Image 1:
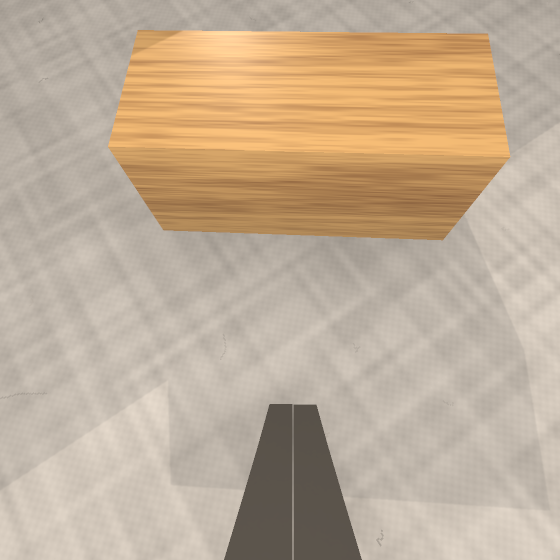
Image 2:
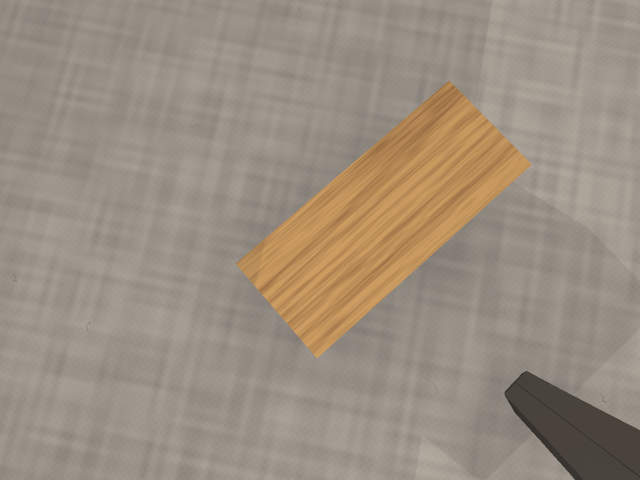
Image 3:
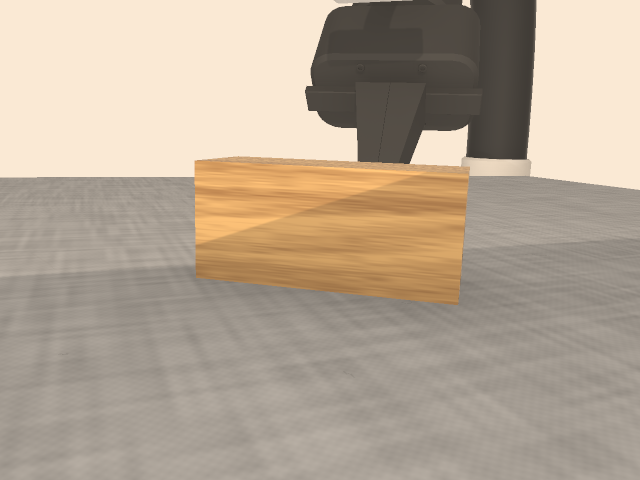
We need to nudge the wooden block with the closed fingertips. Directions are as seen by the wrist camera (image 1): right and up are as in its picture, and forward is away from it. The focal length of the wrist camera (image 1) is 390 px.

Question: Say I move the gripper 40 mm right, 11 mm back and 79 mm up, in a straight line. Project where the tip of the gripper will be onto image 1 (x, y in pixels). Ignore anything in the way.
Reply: (473, 86)

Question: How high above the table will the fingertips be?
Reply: 43 mm

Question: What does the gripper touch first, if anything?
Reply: The wooden block

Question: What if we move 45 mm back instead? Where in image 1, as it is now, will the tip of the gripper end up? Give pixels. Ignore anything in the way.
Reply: (304, 547)
